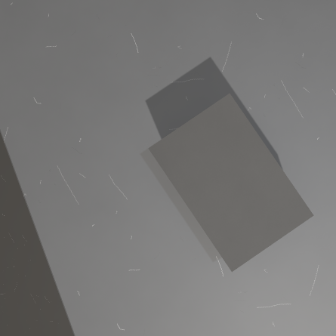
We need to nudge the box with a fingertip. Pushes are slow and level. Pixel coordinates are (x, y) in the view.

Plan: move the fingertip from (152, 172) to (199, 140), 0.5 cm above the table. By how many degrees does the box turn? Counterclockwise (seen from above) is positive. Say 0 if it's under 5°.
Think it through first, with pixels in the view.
In the view, it goes mostly right.
The center of mass is at (231, 182).
The push's line passes above the center of mass.
Pushing right, above the center of mass, turns it clockwise.
Answer: -29
